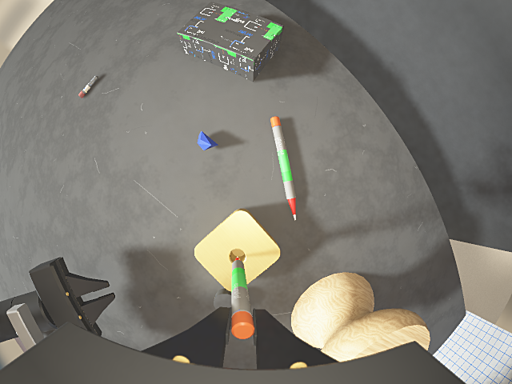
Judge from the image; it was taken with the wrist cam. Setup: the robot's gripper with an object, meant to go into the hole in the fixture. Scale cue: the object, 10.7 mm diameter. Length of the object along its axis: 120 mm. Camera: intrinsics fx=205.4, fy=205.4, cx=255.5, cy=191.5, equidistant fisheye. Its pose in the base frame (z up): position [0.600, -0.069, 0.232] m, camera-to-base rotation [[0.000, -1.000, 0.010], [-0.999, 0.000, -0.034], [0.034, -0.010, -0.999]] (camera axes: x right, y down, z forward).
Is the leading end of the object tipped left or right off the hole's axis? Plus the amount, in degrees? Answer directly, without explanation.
left, 4°
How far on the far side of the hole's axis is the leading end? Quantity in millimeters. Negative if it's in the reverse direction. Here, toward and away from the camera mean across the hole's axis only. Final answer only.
0
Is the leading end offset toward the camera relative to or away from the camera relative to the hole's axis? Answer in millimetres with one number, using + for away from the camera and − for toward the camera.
0
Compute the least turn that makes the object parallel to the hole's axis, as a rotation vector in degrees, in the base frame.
[-4, 0, 0]
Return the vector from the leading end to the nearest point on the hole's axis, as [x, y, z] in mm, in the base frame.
[-0.2, 0.0, 0.0]
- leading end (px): (237, 257)
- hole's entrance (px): (237, 256)
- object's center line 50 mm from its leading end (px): (238, 276)
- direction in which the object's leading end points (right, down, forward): [-0.11, 0.01, 0.99]
